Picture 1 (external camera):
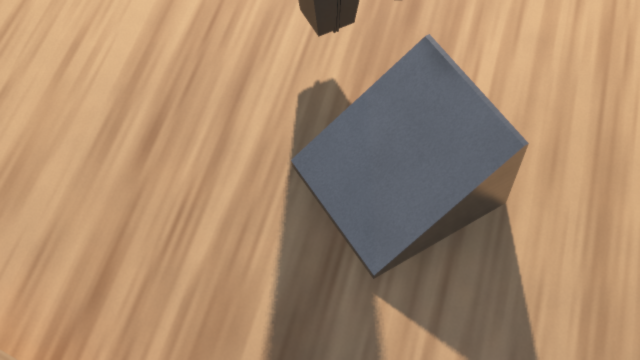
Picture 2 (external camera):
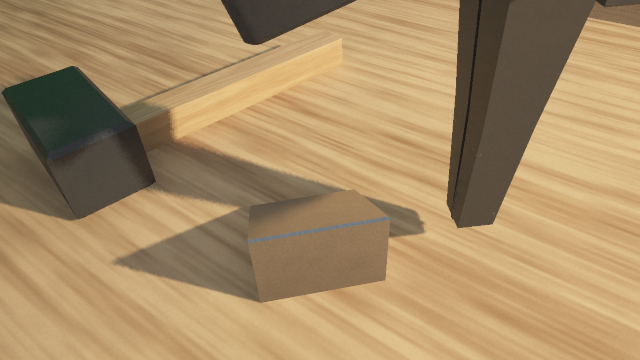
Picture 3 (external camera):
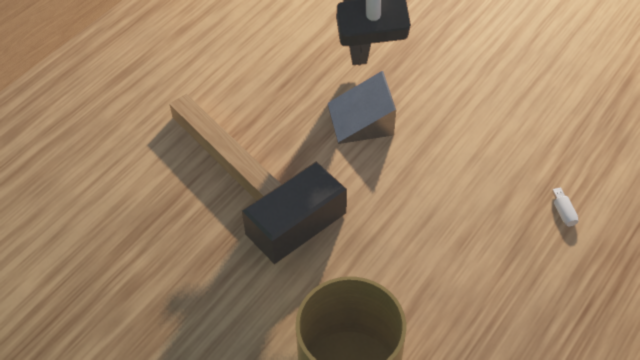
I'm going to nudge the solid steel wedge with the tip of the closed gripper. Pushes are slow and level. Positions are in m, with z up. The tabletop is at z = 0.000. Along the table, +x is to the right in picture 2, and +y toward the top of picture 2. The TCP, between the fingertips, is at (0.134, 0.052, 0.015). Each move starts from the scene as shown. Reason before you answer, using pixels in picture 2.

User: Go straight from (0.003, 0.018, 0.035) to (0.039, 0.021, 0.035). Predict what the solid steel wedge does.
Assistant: Center of mass: (314, 236)
Path: (166, 253) to (256, 244)
Looking along the push, its line passes 0.021 m right of the center of mass.
Pushing on the right turns it counterclockwise.
Answer: It slides, and turns counterclockwise by about 10° (seen from above).

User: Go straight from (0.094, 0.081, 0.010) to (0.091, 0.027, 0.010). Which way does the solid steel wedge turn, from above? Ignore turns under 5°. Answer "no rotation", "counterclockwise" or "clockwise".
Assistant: Center of mass: (314, 236)
Path: (378, 187) to (382, 269)
Looking along the push, its line passes 0.031 m left of the center of mass.
Pushing on the left turns it clockwise.
Answer: clockwise

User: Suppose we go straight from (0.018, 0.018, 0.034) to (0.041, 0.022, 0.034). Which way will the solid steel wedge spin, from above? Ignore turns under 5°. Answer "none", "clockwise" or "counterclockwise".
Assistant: Center of mass: (314, 236)
Path: (204, 253) to (262, 244)
Looking along the push, its line passes 0.018 m right of the center of mass.
Pushing on the right turns it counterclockwise.
Answer: counterclockwise

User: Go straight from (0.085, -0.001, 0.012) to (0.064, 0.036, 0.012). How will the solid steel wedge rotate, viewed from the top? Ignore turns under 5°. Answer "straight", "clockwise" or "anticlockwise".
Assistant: Center of mass: (314, 236)
Path: (374, 322) to (321, 251)
Looking along the push, its line passes 0.001 m left of the center of mass.
That leaves almost no lever to turn it.
Answer: straight

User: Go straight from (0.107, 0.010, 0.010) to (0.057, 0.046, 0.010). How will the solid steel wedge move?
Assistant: Center of mass: (314, 236)
Path: (425, 299) to (306, 237)
The line of the push goes through the center of mass.
The fingertip meets that side 43° from head-on, so it slides along it, and the force ends up right of the center of mass.
That turns it counterclockwise.
Answer: It slides, and turns counterclockwise by about 15° (seen from above).
